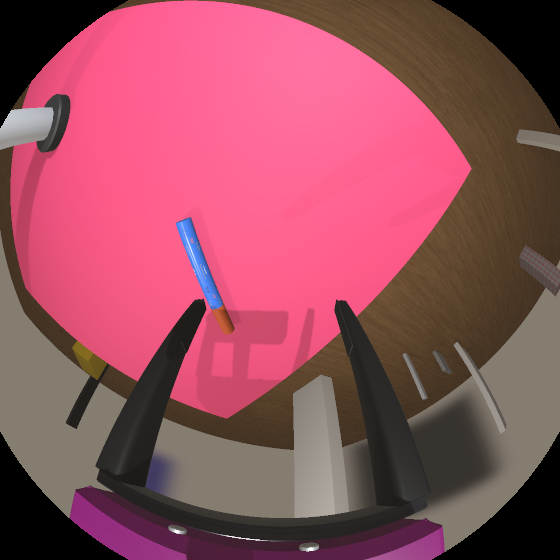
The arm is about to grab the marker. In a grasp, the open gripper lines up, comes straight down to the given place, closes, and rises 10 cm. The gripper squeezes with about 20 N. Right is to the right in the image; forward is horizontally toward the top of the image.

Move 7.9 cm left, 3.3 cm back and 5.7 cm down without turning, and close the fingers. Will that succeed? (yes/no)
no
